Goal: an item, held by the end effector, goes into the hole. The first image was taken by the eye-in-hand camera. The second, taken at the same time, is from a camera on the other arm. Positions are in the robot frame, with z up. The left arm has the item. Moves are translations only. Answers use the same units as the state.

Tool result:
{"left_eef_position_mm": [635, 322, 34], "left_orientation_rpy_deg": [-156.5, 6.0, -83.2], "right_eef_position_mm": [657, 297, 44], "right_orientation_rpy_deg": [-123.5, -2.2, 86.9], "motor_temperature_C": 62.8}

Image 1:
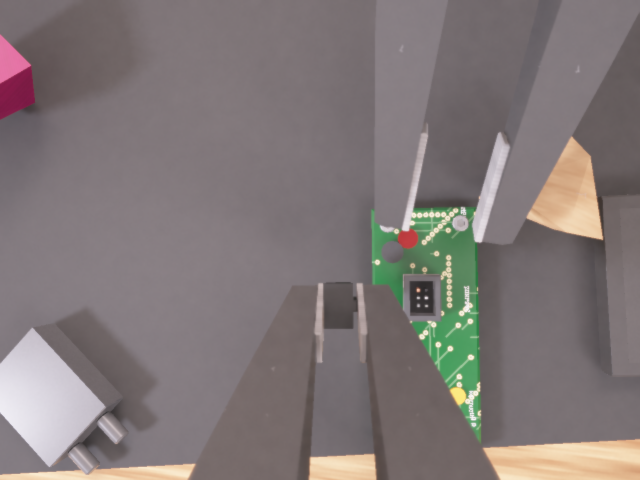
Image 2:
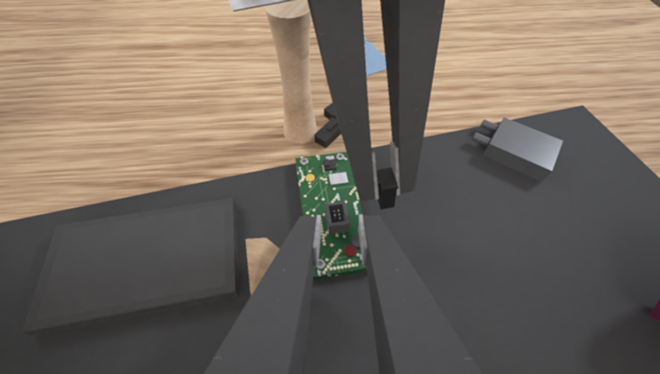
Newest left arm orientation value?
[-156.5, 6.0, -83.2]
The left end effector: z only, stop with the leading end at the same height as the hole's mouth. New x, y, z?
[635, 322, 27]
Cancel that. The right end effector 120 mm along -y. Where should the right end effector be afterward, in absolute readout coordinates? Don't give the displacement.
[657, 177, 44]
